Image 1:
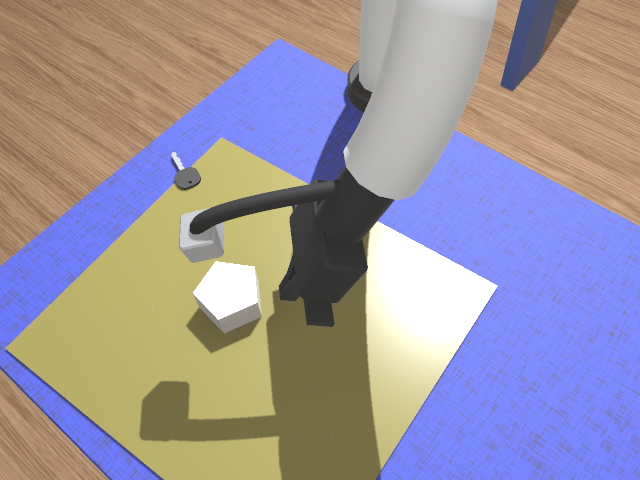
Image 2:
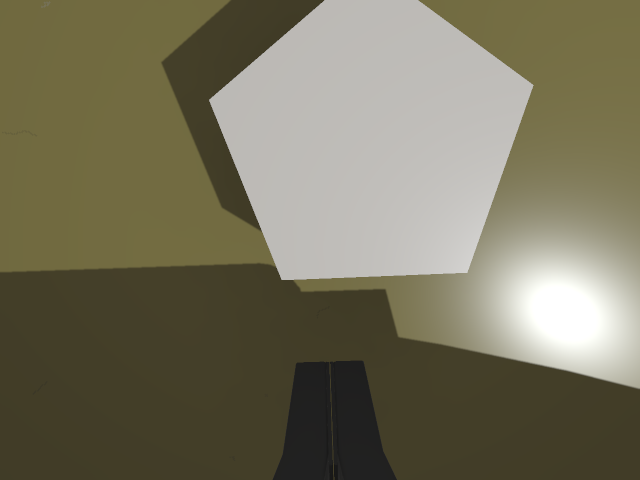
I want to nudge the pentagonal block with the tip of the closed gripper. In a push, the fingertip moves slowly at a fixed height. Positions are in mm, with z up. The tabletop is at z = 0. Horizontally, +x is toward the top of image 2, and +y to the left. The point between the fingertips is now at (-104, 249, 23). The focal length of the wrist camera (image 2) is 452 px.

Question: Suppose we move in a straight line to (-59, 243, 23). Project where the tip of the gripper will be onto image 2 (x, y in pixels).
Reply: (359, 193)

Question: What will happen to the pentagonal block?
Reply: It slides along with almost no turn.
